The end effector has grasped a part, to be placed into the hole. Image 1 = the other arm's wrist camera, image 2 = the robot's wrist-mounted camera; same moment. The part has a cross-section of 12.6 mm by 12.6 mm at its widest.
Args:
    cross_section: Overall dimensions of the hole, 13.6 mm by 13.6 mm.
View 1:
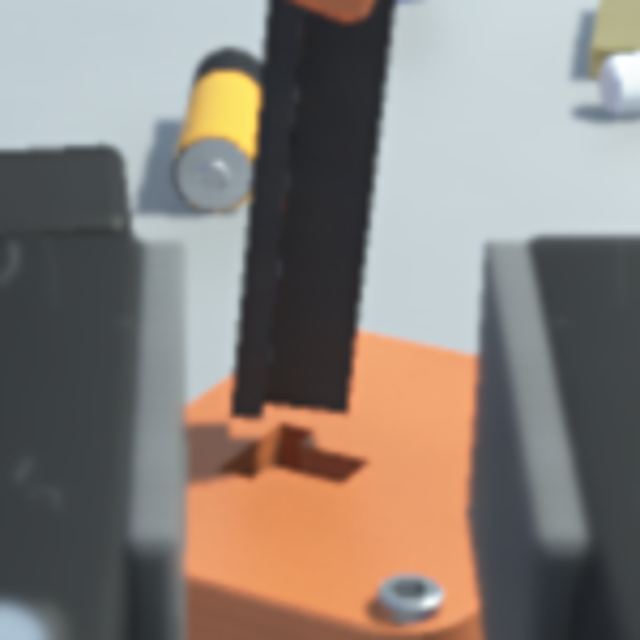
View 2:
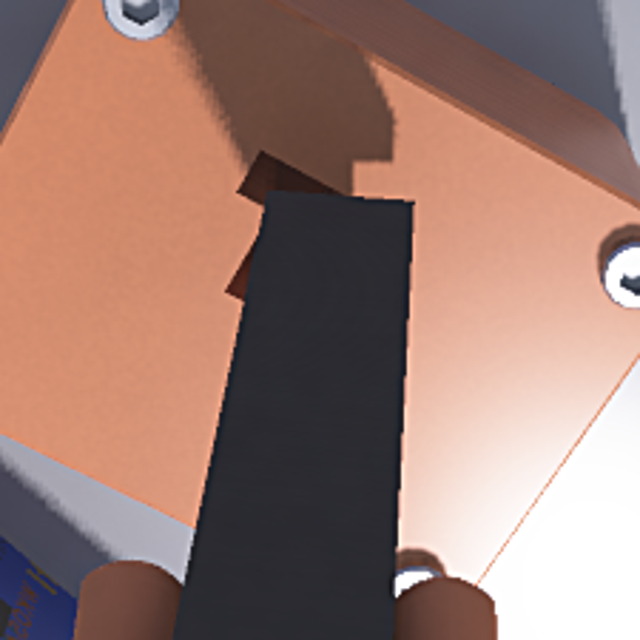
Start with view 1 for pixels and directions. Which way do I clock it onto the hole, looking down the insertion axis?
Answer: Clockwise
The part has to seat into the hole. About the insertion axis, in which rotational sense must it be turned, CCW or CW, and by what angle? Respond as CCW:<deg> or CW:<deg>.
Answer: CW:26.5
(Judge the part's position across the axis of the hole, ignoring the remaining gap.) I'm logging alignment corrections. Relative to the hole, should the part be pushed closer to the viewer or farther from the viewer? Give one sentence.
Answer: It should be pushed closer to the viewer.
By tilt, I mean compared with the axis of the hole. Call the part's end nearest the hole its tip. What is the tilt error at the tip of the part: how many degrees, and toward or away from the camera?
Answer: 3.5° away from the camera
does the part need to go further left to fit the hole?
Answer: no
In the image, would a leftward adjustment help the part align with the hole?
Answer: No
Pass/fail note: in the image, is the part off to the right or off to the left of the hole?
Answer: Off to the left
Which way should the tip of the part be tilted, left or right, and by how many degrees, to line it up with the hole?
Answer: Right, 6.6 degrees
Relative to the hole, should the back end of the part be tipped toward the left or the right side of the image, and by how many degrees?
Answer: Toward the left side, 6.6 degrees
